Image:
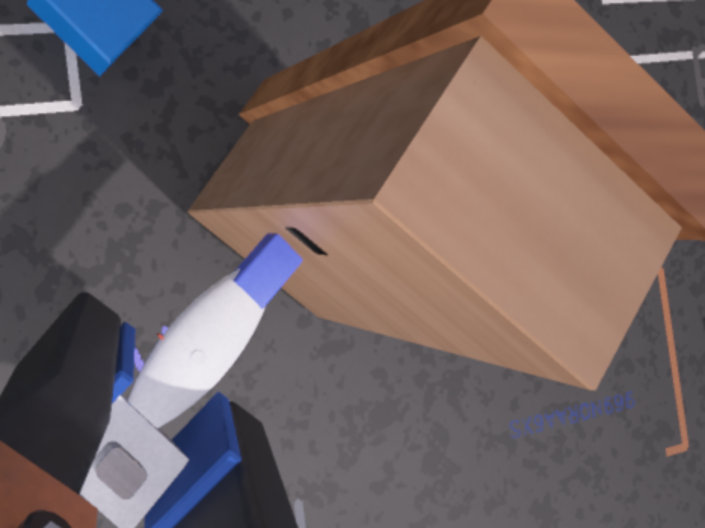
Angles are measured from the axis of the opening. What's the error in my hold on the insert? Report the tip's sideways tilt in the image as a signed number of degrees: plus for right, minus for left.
6°
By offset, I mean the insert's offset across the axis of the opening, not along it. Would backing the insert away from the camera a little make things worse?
Yes
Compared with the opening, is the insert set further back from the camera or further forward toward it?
Further back
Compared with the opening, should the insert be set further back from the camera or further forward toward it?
Further forward
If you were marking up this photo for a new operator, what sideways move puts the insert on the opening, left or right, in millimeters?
Right, 2 mm
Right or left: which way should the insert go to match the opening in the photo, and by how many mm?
Right, 2 mm
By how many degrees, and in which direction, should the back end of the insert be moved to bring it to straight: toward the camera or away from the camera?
2°, away from the camera
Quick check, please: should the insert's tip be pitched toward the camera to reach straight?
Yes
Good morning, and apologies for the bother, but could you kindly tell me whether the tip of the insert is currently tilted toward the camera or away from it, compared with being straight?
Away
